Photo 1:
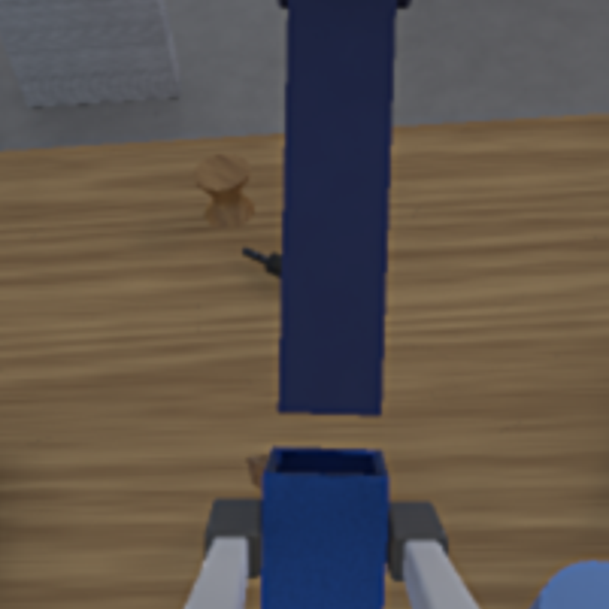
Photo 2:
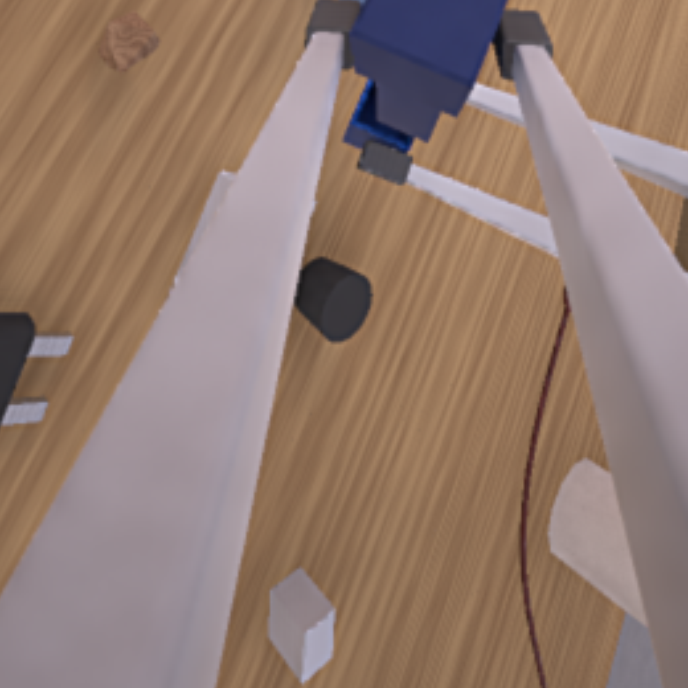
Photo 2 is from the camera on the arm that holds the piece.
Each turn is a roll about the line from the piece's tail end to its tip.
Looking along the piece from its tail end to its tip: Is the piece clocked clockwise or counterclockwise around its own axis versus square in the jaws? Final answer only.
Clockwise
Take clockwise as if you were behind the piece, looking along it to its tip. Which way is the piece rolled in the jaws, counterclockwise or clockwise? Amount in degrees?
20° clockwise
